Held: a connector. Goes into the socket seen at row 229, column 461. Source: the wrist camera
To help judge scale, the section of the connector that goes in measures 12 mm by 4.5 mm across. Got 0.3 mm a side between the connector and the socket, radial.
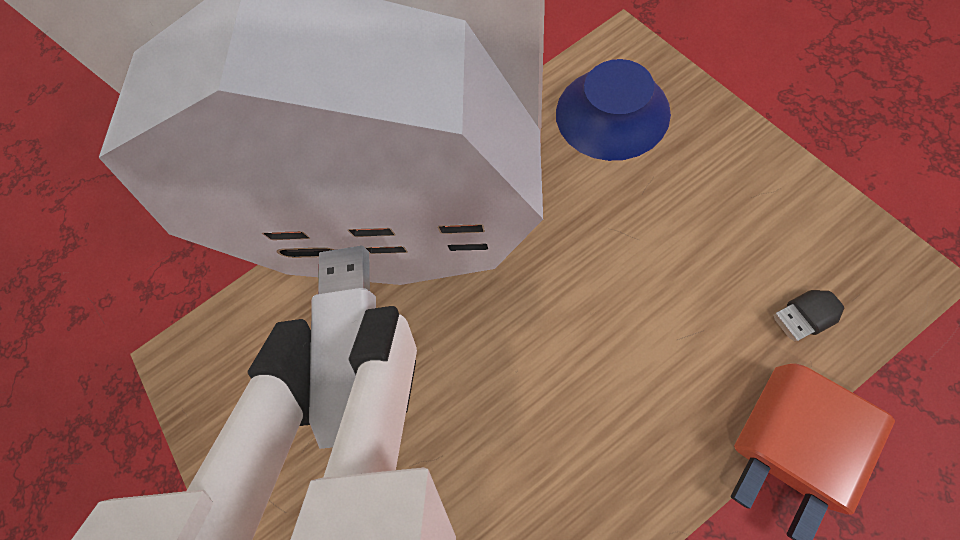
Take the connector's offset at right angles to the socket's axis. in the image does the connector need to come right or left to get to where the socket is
right

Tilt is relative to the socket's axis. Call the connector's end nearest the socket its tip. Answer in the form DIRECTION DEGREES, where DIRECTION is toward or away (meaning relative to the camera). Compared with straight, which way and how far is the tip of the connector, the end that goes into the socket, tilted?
away 1.9

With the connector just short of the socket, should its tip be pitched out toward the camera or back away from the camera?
Out toward the camera

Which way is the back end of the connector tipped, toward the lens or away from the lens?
Toward the lens

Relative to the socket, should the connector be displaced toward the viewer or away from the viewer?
Away from the viewer

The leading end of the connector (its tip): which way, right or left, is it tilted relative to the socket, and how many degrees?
Left, 6.4°

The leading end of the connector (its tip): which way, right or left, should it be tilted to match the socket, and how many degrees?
Right, 6.4°
